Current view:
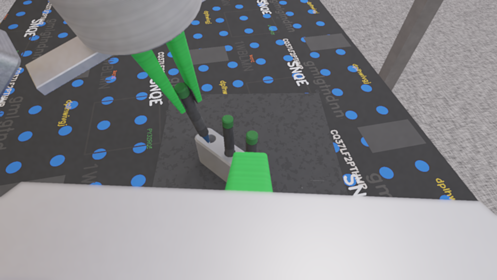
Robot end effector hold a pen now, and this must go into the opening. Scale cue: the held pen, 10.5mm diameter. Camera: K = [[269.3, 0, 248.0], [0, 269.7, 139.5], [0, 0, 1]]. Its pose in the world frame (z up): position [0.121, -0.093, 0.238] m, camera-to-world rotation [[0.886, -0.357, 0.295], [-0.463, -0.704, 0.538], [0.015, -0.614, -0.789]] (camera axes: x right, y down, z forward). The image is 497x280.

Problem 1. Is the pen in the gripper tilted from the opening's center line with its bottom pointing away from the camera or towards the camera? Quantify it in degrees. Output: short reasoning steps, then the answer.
If it were straight, the pen would be seen about 38° from end-on
It's seen about 32° from end-on
Its top leans 38 - 32 = 6° towards the camera, so its bottom points away from the camera
So: 6 deg away
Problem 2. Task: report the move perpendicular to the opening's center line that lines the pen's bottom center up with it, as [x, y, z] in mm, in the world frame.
[4.2, 8.4, 0.0]
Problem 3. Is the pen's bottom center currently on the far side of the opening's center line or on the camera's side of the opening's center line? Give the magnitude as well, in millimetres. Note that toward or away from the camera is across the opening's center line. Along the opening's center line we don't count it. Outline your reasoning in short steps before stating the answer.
Bottom at (209, 144), opening at (210, 138)
Gap along the axis ≈ 2.0 mm
Pushed straight in, it lands at (209, 145)
Its miss has a component of 6.7 px towards the camera
Scale that way ≈ 0.72 px/mm
Offset = 6.7 / 0.72 = 9.3 mm
So: 9.3 mm to the camera's side
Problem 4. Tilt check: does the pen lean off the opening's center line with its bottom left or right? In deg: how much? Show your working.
Bottom at (209, 144)
50 mm back along its center line: (196, 118)
If it were straight, that would be at (204, 111)
The difference has a component of 9.1 px left
At about 1.1 px/mm, that's 9.1 / 1.1 = 8.3 mm
Its top leans asin(8.3 / 50) = 10° that way, so its bottom points right
So: 10 deg right
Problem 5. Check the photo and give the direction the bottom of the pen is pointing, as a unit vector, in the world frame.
[0.19, 0.07, -0.98]
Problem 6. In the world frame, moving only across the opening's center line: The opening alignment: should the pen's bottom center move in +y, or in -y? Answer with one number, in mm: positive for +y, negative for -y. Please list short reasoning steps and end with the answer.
Move right ≈ 1.8 mm, along [0.96, -0.27, 0.00]
Move away from the camera ≈ 9.2 mm, along [0.27, 0.96, 0.00]
y: 1.8 × -0.27 + 9.2 × 0.96 = 8.3 mm
So: 8.3
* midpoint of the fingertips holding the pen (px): (188, 103)
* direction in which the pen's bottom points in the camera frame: [0.12, 0.49, 0.86]
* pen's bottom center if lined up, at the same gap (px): (210, 137)
